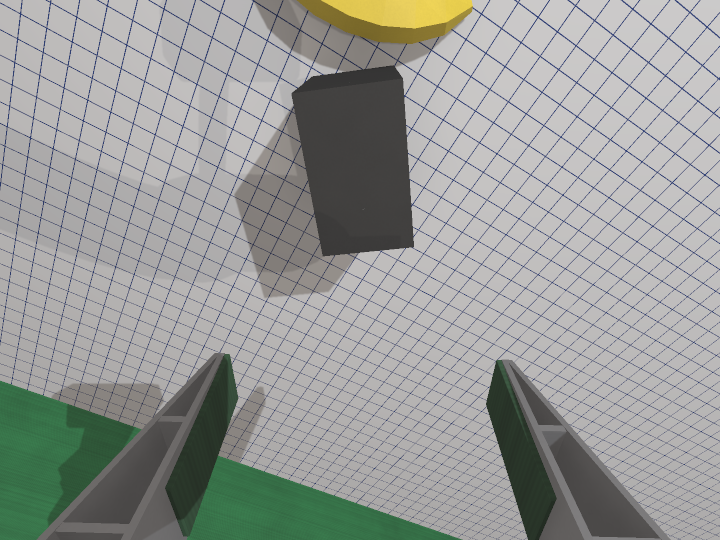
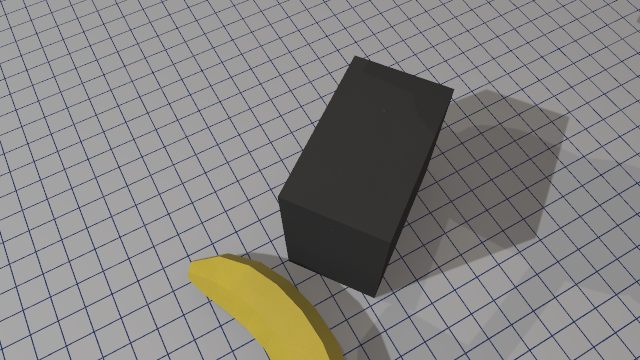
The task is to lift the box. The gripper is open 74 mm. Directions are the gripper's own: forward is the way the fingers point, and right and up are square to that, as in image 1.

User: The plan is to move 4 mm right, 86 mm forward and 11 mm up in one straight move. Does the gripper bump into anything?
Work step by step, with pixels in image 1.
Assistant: Path of the gripper's tip: (362, 379) to (373, 223)
Height above the table: 170 mm to 84 mm
Nothing is in the way.
Answer: No

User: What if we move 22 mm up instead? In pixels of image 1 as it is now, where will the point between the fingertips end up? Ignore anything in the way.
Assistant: (363, 317)

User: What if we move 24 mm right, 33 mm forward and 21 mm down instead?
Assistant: (426, 357)

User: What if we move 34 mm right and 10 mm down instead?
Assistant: (475, 407)

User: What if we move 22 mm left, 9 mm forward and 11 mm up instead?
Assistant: (287, 327)
